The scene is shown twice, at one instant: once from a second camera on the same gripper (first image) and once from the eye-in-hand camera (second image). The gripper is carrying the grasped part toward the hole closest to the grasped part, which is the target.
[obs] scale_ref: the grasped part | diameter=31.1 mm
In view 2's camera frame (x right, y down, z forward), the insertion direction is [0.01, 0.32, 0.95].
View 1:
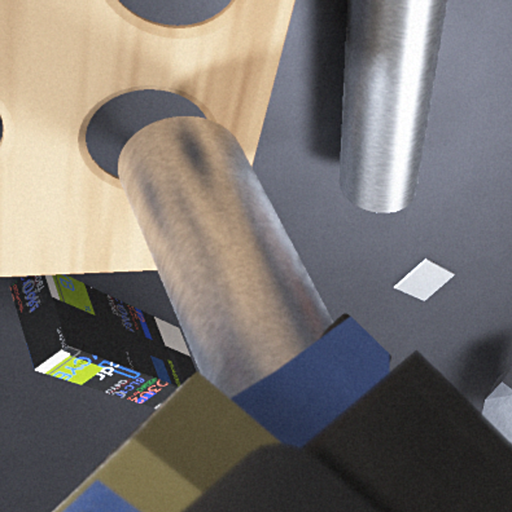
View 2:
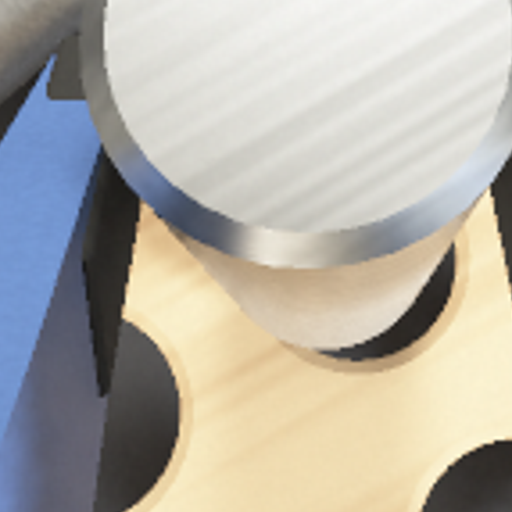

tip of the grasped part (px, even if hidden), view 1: (181, 161)
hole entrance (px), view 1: (152, 142)
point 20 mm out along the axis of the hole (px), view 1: (175, 193)
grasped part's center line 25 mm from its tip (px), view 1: (212, 228)
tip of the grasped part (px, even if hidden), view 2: (324, 240)
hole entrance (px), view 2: (356, 256)
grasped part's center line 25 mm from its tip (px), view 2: (322, 215)
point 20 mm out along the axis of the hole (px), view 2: (360, 239)
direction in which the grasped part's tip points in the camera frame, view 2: [0.02, 0.32, 0.95]
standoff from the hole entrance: 12.1 mm
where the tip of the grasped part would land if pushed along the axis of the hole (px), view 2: (324, 250)
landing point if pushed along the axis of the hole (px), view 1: (167, 131)

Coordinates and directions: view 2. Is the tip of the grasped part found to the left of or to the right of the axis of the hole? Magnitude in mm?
5.1 mm left

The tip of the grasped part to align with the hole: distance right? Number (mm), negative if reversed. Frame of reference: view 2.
5.1

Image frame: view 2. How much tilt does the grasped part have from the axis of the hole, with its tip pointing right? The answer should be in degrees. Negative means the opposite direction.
0.7

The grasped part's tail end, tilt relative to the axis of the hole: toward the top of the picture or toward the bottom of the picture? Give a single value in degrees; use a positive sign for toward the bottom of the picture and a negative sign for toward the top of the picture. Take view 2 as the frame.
0.0

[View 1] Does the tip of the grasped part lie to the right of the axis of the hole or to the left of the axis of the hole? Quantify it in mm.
4.6 mm right

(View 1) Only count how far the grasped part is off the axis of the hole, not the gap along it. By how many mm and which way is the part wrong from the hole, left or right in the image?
4.6 mm right
